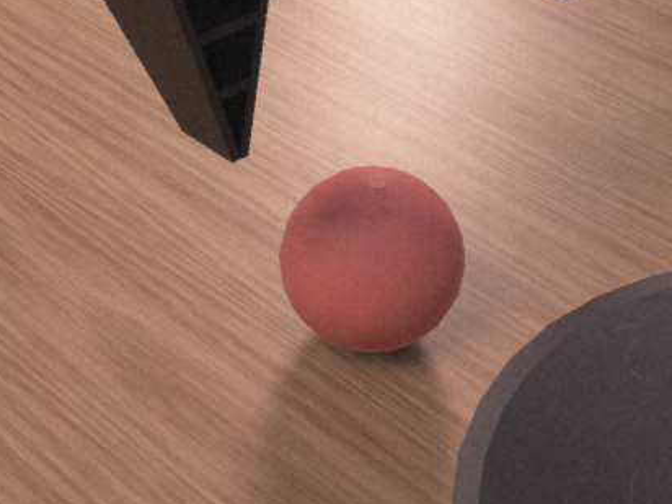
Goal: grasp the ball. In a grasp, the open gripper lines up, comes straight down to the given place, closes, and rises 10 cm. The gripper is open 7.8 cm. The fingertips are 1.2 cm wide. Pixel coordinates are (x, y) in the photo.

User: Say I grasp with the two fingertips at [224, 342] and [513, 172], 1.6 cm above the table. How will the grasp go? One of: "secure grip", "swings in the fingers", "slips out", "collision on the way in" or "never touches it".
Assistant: secure grip
